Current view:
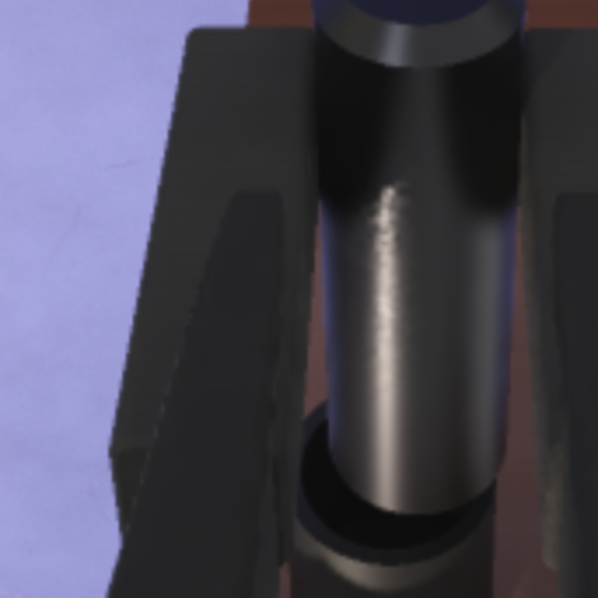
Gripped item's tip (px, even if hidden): (418,449)
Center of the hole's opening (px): (390,468)
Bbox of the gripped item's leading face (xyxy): [352, 395, 483, 507]
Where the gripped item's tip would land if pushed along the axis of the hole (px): (418,467)
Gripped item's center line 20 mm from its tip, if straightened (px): (418,271)

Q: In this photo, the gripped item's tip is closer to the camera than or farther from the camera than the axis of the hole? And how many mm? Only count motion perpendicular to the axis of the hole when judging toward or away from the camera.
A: 0 mm

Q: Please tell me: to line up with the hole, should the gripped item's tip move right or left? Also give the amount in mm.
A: 2 mm left

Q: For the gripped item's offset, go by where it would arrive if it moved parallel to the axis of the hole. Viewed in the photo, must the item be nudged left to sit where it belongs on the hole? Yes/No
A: Yes
